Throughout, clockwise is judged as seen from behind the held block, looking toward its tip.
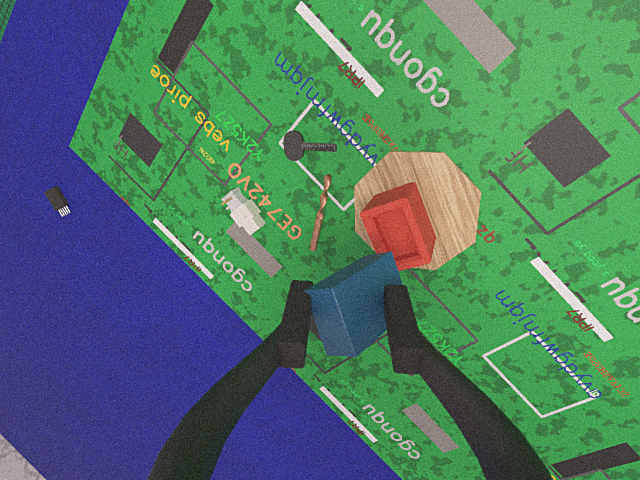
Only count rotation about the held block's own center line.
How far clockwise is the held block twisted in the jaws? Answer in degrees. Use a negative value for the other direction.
-27
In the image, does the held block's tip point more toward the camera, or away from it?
Away
